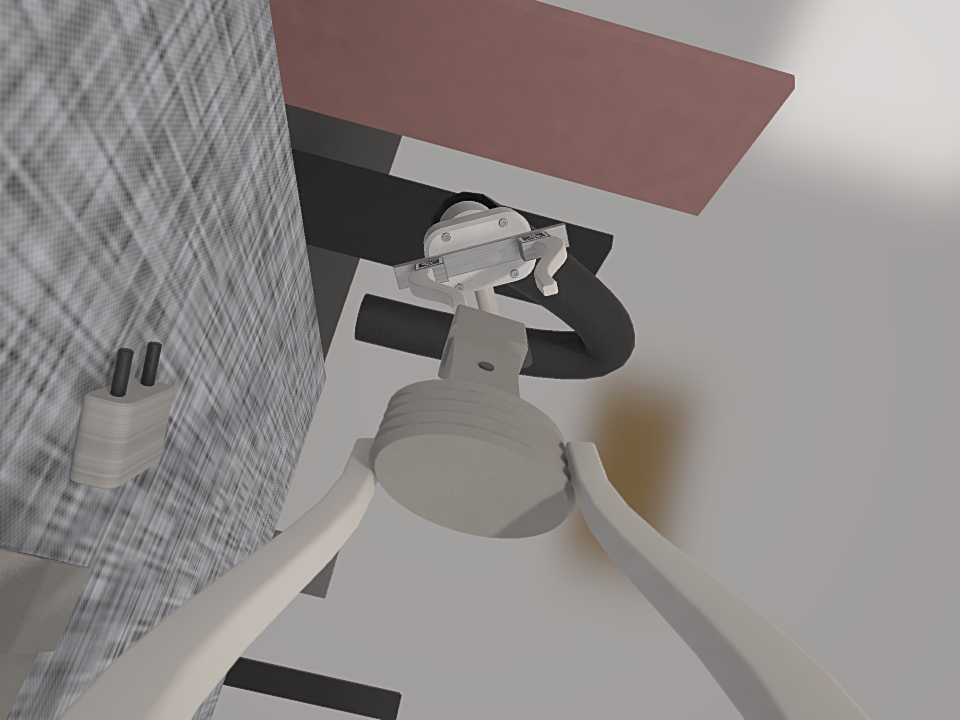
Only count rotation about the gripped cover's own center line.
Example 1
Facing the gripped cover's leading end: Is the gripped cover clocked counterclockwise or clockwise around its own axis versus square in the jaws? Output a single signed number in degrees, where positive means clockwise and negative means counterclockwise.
-16
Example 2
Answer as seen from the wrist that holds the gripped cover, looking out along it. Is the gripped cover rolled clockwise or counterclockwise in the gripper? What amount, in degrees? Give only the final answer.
16° clockwise
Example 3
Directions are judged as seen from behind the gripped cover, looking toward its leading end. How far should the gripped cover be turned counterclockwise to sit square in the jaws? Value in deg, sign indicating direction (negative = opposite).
16
